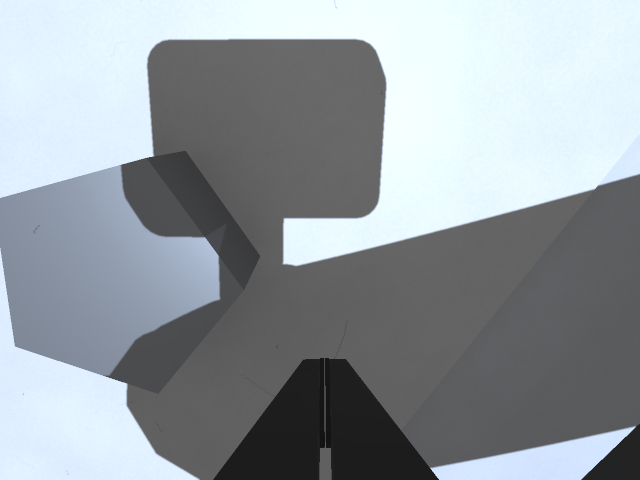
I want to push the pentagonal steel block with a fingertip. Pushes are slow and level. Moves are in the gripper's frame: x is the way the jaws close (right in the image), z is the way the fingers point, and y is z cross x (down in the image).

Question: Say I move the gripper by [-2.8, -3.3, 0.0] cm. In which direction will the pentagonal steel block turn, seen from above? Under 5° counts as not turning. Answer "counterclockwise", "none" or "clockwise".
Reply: counterclockwise
